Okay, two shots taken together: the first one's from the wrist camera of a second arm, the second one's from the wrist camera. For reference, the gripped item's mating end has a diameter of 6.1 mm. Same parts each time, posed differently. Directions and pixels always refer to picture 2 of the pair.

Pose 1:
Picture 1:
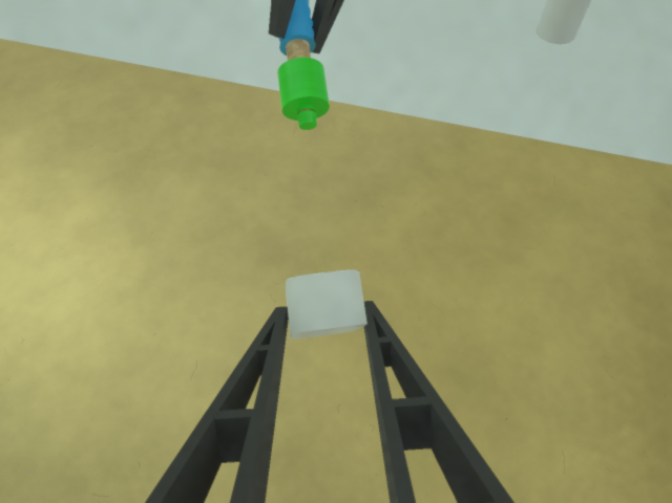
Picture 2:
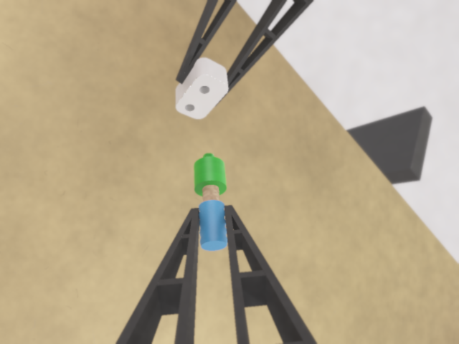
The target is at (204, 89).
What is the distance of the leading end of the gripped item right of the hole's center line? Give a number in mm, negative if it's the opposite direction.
0

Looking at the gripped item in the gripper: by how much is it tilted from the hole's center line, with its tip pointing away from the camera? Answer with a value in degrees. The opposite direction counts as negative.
0.0

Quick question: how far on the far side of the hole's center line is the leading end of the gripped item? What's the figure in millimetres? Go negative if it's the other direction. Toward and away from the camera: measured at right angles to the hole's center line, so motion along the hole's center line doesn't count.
0
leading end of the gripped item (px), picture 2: (208, 156)
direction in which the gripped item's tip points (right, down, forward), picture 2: [-0.09, -0.82, 0.57]

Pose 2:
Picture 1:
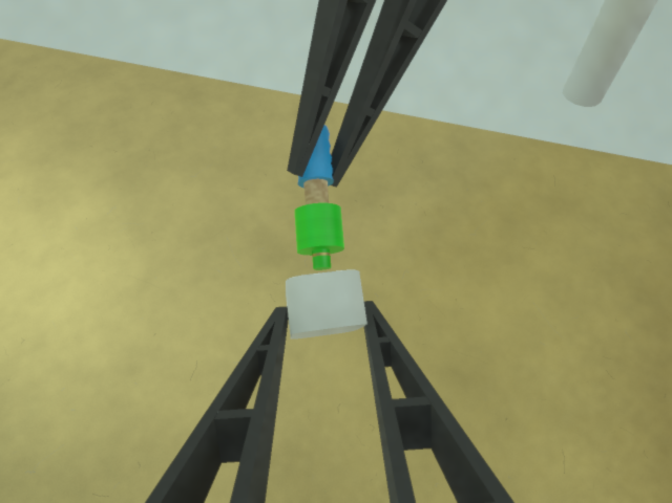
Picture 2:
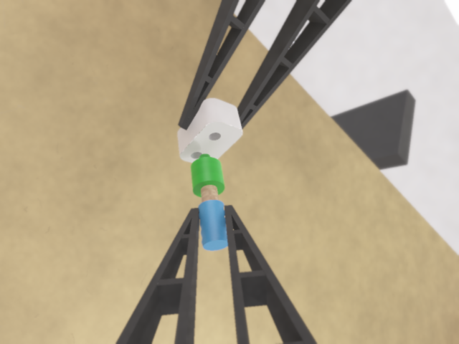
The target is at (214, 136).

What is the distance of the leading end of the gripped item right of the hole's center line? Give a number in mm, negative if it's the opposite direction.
-7

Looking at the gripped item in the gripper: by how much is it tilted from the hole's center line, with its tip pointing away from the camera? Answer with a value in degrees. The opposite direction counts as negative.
3.0

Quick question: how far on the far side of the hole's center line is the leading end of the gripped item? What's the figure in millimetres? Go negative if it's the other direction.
9
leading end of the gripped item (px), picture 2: (204, 157)
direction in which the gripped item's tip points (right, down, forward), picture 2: [-0.15, -0.80, 0.57]

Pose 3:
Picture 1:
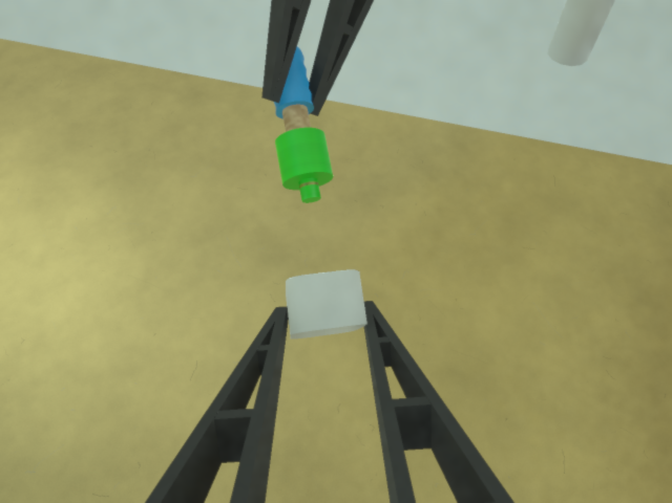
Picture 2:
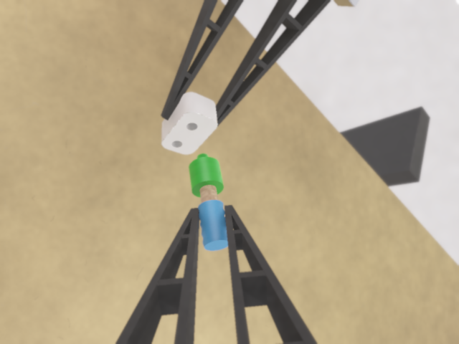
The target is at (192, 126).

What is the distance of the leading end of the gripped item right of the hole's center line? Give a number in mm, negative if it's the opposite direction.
5

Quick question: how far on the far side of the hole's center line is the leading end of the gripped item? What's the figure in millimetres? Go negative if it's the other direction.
-3
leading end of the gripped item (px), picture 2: (202, 156)
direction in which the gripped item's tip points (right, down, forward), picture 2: [-0.18, -0.81, 0.56]
